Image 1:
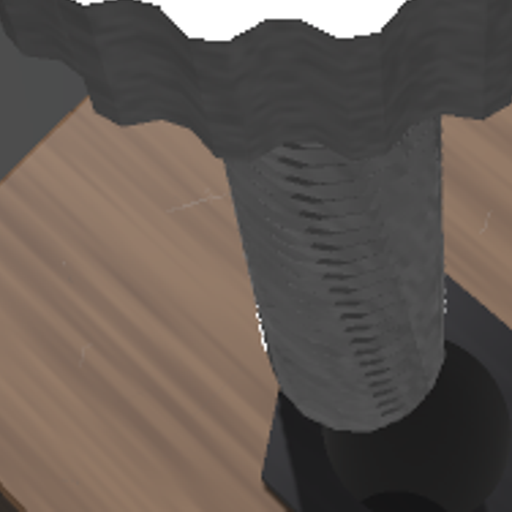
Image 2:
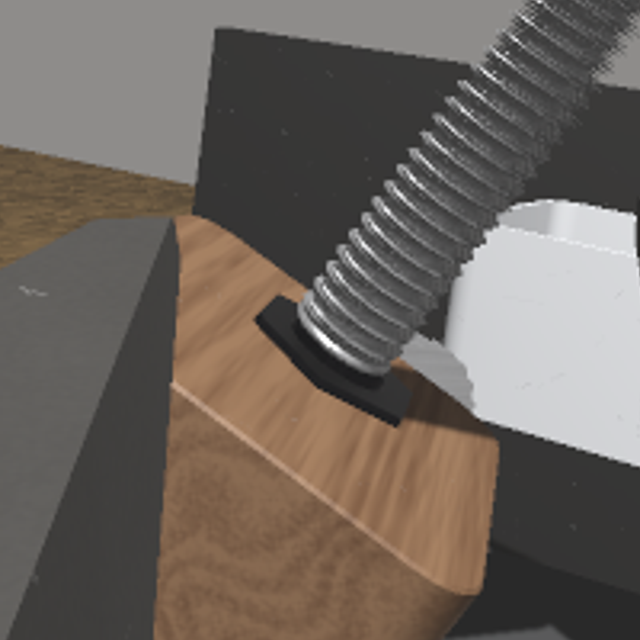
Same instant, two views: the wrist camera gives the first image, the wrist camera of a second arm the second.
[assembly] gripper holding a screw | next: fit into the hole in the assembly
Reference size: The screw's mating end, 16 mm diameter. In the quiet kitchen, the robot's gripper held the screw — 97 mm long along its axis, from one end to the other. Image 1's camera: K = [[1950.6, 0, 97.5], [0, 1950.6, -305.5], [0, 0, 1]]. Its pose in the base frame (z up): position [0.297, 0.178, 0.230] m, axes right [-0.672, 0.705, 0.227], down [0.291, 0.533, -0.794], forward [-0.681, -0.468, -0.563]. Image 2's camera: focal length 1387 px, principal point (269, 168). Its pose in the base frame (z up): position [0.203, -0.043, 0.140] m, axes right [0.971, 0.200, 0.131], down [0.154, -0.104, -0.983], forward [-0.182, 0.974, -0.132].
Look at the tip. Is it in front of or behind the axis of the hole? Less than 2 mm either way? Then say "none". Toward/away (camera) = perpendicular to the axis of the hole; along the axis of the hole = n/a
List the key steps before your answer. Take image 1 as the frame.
Image 1: tip at (354, 343), hole at (416, 426)
Image 2: tip at (340, 340), hole at (337, 353)
Let g be the gap along the axis, d the offset away from image 1's camera, and s the offset to the right in image 1
s ≈ -5.8 mm
In image 1 it looks 6.0 mm out along the axis: 0.26 g + 0.96 d + 0.06 s = 6.0
In image 2 it looks 1.7 mm out along the axis: 0.96 g - 0.17 d + 0.22 s = 1.7
Solving: g = 4.1 mm, d = 5.5 mm
Final answer: behind
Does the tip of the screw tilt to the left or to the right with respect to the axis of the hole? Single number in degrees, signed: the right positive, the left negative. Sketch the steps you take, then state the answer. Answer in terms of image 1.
Tip at (354, 343)
50 mm back along its center line: (326, 101)
If it were straight, that would be at (356, 118)
The difference has a component of 32.0 px to the left
At about 14.8 px/mm, that's 32.0 / 14.8 = 2.2 mm
Its tail end leans asin(2.2 / 50) = 3° that way, so its tip points to the right
Final answer: 3
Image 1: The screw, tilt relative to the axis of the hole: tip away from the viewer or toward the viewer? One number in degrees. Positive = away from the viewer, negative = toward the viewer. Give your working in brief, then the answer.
If it were straight, the screw would be seen about 17° from end-on
It's seen about 18° from end-on
Its tail end leans 18 - 17 = 1° away from the viewer, so its tip points toward the viewer
Final answer: -1
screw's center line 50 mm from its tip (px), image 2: (559, 44)
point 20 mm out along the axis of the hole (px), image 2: (417, 243)
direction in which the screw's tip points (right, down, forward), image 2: [-0.56, 0.79, 0.25]
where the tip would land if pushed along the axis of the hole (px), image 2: (324, 363)
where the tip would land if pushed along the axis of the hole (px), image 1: (354, 357)
